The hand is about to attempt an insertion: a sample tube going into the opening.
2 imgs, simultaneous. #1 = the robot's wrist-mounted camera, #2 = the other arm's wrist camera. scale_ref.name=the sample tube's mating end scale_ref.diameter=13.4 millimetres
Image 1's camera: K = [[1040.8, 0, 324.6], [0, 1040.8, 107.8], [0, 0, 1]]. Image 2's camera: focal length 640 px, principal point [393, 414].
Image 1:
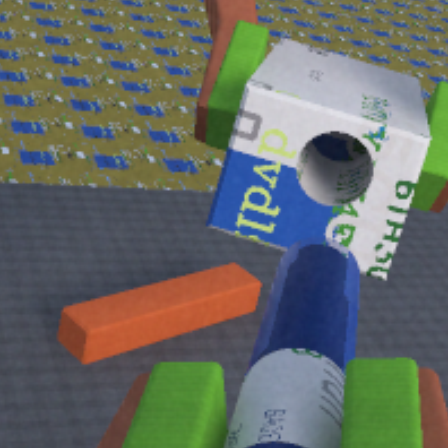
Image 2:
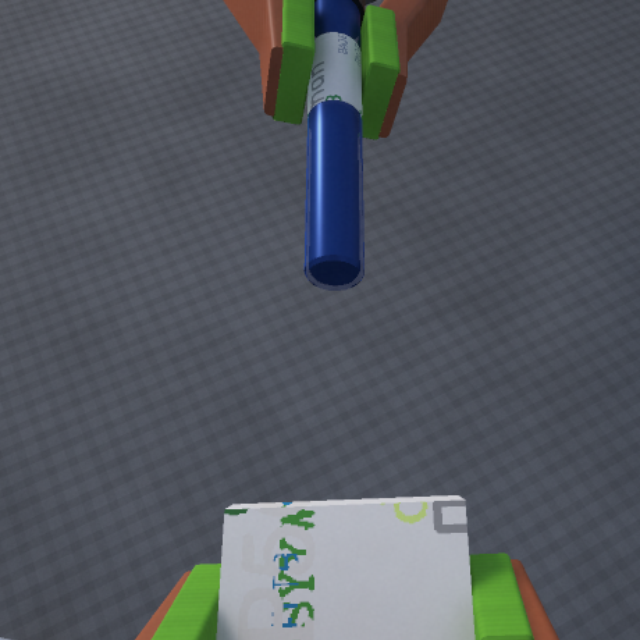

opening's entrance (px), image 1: [334, 169]
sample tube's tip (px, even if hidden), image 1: [318, 274]
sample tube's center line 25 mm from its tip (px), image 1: [307, 336]
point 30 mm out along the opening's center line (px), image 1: [327, 209]
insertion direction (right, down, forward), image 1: [0.06, -0.19, 0.98]
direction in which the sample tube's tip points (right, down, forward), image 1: [0.06, -0.19, 0.98]
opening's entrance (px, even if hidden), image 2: [336, 513]
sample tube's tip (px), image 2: [334, 276]
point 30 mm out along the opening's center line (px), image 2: [336, 367]
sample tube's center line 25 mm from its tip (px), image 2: [334, 184]
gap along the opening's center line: 53.9 mm
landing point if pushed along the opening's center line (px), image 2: [333, 517]
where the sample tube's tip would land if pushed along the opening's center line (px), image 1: [334, 186]
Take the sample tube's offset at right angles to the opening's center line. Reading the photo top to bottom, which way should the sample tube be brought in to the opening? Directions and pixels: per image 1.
Toward the top
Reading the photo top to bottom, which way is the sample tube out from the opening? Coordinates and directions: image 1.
Toward the bottom
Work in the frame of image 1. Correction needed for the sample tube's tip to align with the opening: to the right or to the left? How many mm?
0.1 mm right
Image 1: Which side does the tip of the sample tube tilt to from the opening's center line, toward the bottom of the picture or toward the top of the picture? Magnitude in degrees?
0°
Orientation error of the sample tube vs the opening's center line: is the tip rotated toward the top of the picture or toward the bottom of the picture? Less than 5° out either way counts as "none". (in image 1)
none
